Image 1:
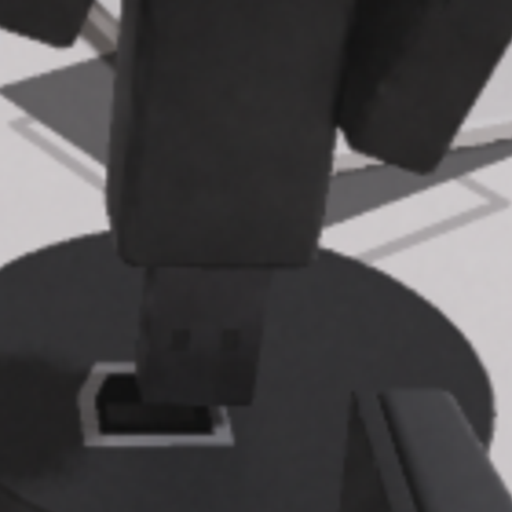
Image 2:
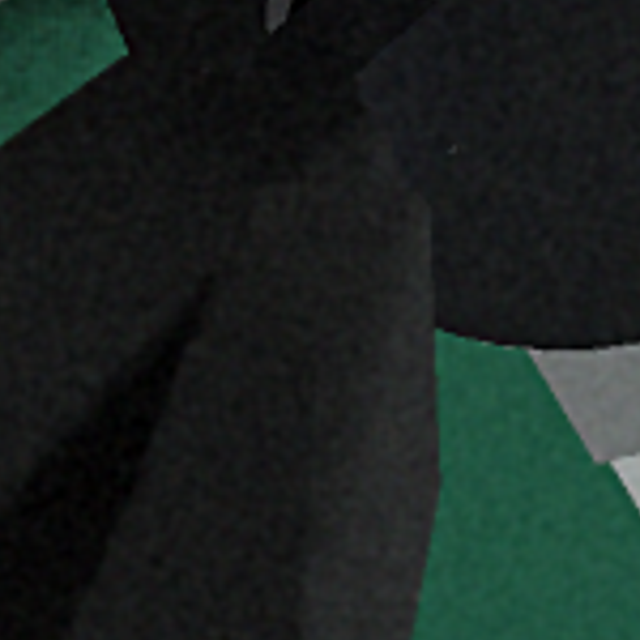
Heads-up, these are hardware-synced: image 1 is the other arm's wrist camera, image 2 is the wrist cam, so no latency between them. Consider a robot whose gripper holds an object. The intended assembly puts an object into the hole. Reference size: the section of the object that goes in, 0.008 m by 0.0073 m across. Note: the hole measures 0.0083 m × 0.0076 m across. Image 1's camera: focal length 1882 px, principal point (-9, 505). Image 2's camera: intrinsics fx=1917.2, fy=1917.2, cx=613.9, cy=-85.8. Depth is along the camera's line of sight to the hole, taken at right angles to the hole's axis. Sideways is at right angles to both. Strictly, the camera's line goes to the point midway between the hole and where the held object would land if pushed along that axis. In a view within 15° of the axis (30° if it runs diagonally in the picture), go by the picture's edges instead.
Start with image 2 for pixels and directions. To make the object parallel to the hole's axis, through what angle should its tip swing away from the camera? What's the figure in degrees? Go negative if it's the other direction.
-3
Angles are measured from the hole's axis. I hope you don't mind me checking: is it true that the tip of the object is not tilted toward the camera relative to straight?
Yes
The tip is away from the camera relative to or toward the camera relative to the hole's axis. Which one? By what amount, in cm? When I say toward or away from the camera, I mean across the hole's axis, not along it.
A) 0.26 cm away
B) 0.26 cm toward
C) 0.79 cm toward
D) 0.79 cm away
B
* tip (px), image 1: (189, 379)
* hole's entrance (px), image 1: (151, 404)
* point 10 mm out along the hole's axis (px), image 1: (162, 289)
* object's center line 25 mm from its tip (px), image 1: (229, 58)
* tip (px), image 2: (390, 55)
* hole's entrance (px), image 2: (357, 45)
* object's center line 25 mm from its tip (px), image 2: (81, 336)
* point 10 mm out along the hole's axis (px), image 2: (248, 145)
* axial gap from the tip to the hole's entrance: 0.15 cm
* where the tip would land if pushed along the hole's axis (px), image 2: (405, 41)
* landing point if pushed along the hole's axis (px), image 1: (188, 396)
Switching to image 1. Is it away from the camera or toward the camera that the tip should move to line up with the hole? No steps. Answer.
toward
